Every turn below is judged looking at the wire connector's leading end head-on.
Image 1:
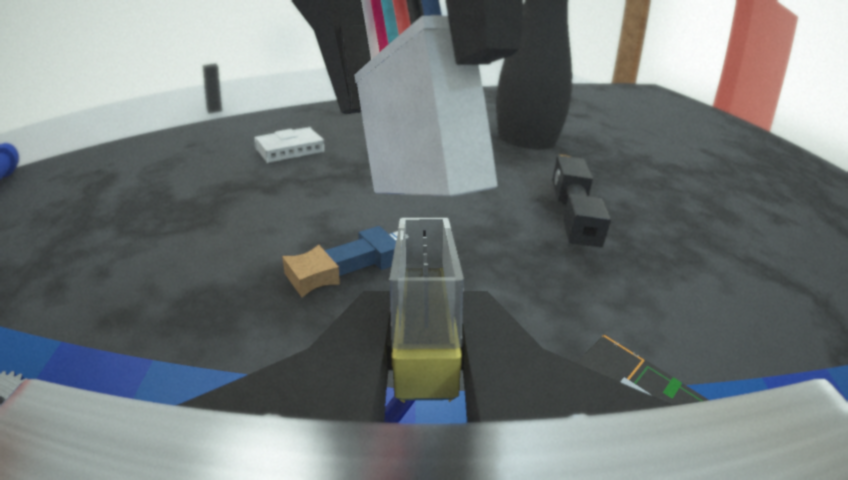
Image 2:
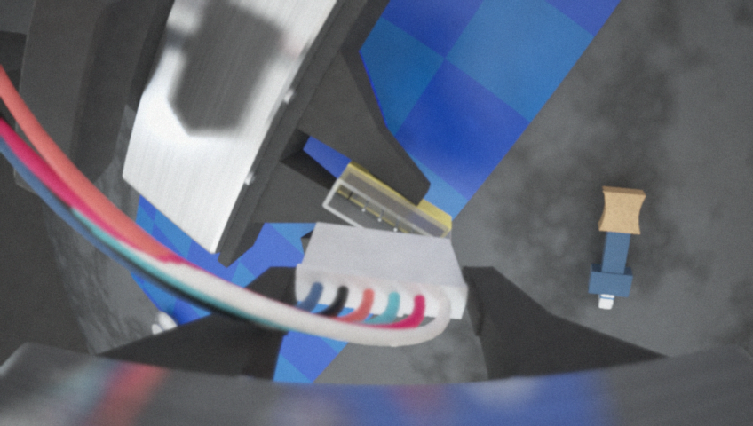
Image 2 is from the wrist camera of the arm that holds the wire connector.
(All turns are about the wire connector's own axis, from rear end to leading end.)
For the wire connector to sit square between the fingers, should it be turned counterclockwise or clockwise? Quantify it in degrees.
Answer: 8° clockwise

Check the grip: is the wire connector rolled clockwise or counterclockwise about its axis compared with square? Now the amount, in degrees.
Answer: 8° counterclockwise

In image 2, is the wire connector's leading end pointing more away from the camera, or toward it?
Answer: Away
